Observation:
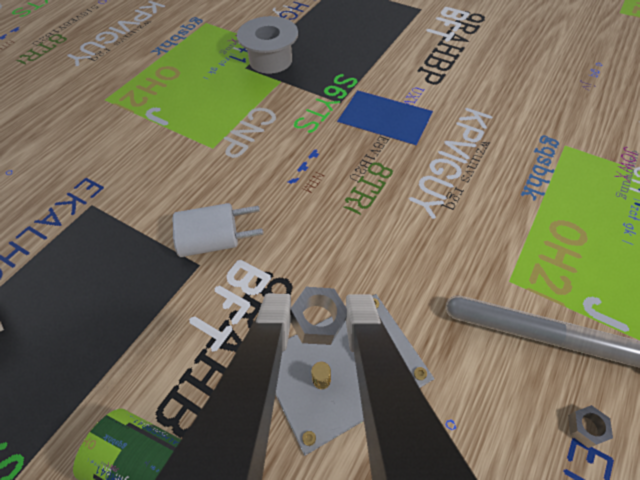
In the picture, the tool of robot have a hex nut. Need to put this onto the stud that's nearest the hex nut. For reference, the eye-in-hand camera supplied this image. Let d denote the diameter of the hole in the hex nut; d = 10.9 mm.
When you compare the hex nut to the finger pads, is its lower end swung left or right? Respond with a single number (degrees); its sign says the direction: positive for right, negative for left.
-7
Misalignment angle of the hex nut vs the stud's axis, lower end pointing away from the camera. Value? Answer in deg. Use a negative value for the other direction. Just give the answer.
1
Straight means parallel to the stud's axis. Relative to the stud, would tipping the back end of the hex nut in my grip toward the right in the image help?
No
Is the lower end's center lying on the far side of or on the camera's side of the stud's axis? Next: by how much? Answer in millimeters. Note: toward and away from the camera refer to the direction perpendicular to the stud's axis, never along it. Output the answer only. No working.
11.0 mm to the camera's side
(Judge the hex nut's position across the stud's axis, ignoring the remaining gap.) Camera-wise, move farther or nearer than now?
Farther
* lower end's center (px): [316, 321]
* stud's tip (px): [321, 370]
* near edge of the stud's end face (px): [321, 380]
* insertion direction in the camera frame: [0.02, 0.56, 0.83]
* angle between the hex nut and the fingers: 48°
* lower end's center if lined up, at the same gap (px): [316, 291]
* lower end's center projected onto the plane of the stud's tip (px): [321, 393]
